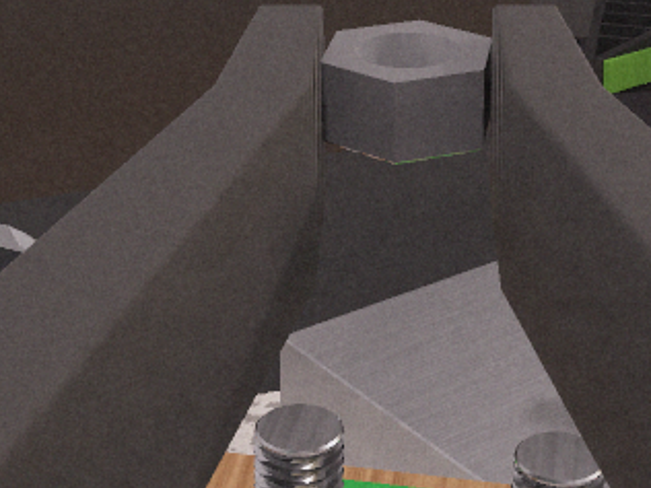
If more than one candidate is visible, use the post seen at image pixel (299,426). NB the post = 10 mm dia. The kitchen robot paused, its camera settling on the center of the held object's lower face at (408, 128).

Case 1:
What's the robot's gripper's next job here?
Shift the held object 10.8 mm left and 0.7 mm to the near side. Then slide it straight on.
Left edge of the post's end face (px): (254, 426)
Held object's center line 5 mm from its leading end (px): (408, 82)
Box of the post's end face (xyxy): [254, 402, 343, 452]
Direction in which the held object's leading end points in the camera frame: [0.00, 0.94, 0.33]
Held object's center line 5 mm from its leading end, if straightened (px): (409, 82)
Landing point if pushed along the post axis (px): (399, 424)
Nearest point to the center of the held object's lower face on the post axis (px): (301, 129)
